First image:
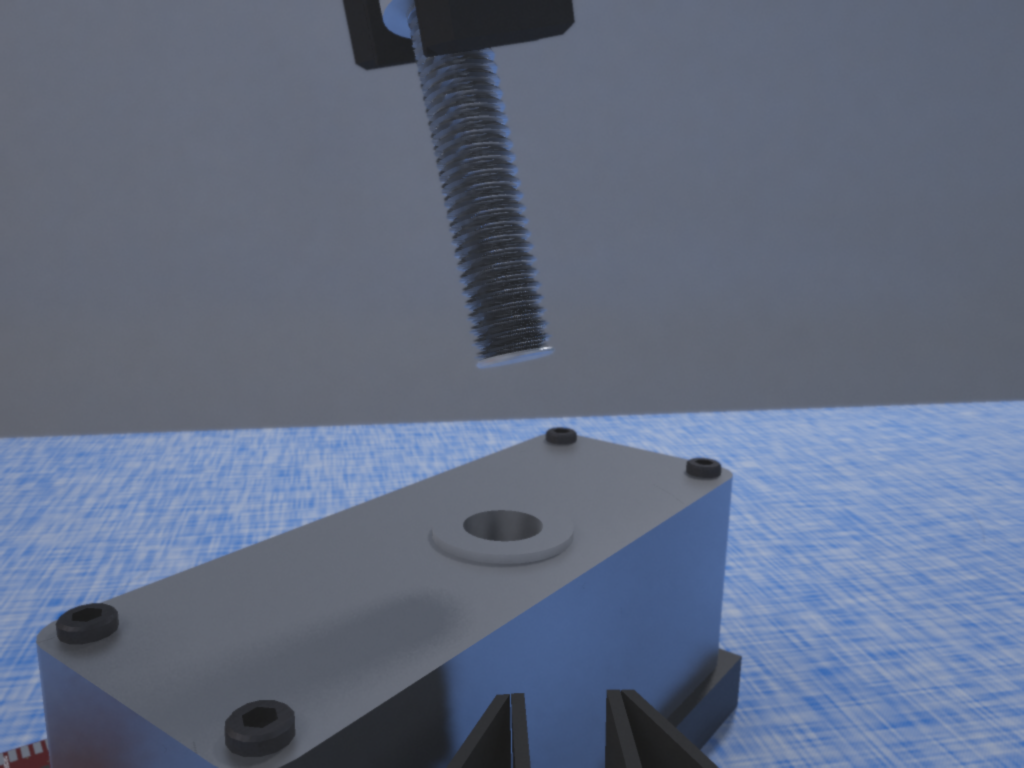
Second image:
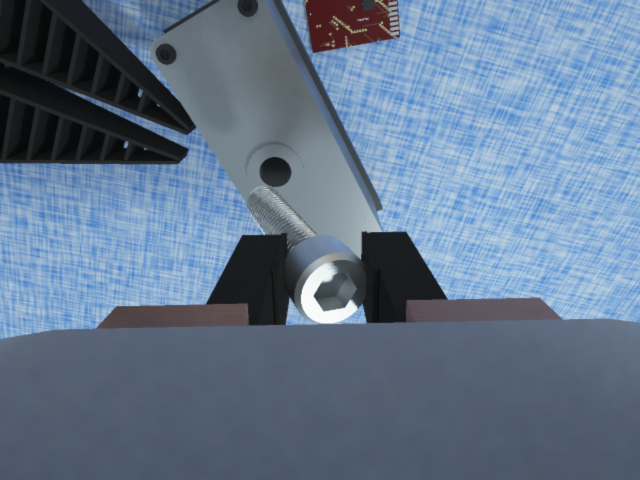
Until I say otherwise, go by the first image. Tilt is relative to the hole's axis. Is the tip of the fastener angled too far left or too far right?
Too far right
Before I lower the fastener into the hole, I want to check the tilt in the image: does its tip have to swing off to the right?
No
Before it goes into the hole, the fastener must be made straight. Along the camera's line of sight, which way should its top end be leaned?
Toward the camera
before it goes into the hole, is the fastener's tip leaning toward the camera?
yes
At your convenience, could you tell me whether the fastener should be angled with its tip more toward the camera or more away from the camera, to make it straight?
Away
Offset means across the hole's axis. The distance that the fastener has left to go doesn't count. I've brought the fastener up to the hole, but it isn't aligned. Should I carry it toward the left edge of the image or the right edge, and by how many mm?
The left edge, 1.4 mm
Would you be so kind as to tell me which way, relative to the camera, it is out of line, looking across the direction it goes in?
Toward the camera
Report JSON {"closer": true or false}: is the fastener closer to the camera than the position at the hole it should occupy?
{"closer": true}
